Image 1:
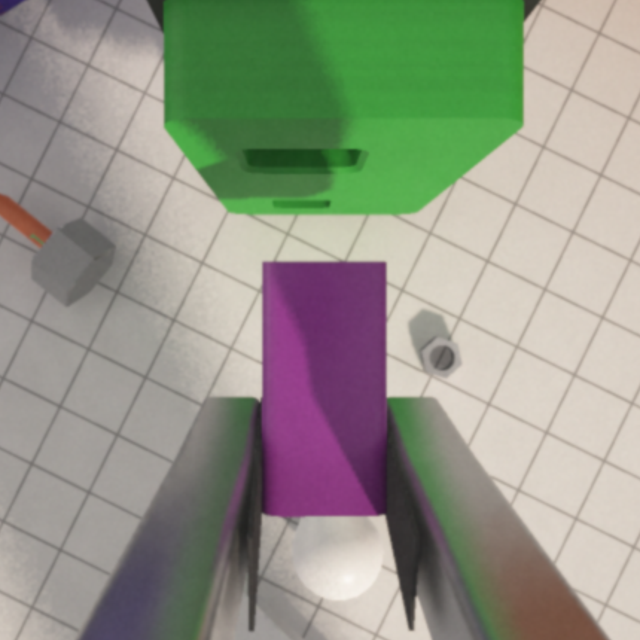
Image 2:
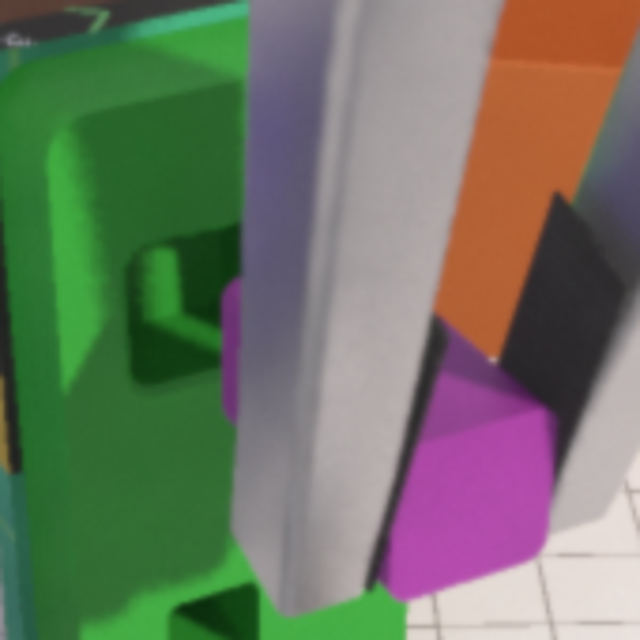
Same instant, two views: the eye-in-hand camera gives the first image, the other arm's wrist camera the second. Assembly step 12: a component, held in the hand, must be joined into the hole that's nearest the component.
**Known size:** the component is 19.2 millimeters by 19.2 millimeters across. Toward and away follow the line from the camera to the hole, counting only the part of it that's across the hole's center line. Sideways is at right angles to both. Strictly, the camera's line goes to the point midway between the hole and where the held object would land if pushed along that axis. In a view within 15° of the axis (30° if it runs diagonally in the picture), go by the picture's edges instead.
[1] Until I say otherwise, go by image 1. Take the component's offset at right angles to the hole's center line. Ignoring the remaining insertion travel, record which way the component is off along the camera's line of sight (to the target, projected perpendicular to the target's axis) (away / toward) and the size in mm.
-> Toward, 4 mm
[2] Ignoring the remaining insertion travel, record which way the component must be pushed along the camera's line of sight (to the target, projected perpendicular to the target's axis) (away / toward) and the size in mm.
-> Away, 4 mm
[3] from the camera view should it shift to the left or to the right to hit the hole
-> to the left
